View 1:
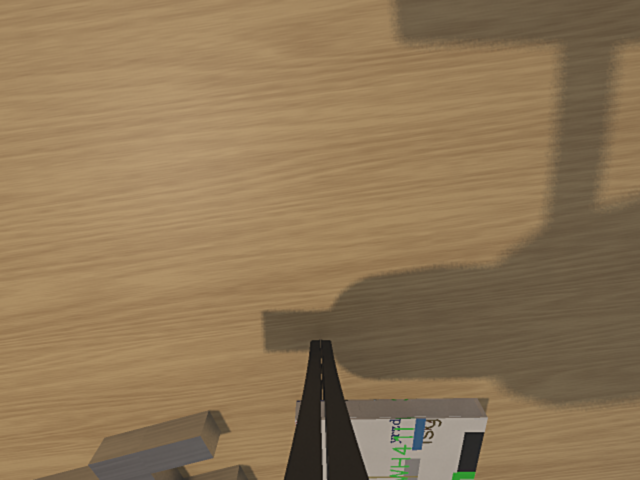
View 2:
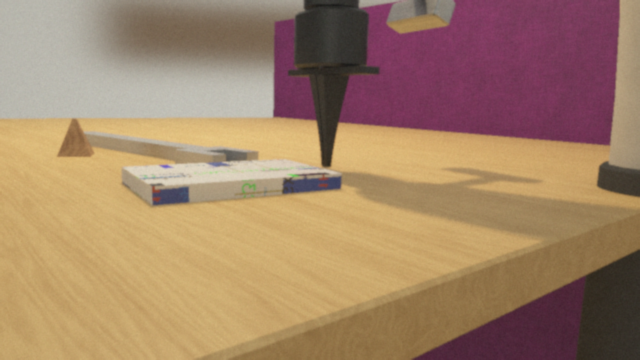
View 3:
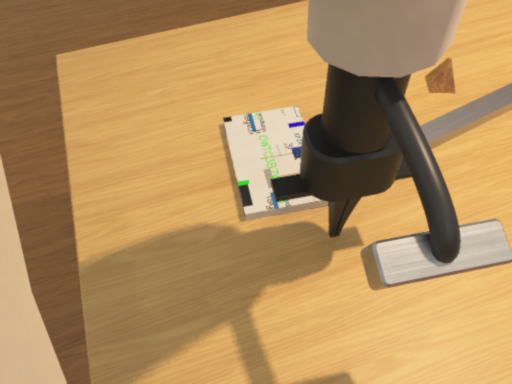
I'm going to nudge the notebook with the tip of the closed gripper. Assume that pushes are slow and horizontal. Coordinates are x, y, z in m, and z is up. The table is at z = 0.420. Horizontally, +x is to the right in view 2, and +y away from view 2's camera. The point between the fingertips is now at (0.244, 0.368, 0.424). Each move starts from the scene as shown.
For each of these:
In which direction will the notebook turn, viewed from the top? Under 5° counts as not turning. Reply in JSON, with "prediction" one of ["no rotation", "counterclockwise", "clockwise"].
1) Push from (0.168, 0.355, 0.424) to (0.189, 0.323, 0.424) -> {"prediction": "clockwise"}
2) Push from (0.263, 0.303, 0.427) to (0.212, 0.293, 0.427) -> {"prediction": "no rotation"}
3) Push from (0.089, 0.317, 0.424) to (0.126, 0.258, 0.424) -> {"prediction": "counterclockwise"}
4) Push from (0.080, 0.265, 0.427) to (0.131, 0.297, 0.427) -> {"prediction": "clockwise"}
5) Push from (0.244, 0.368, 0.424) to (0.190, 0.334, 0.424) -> {"prediction": "counterclockwise"}
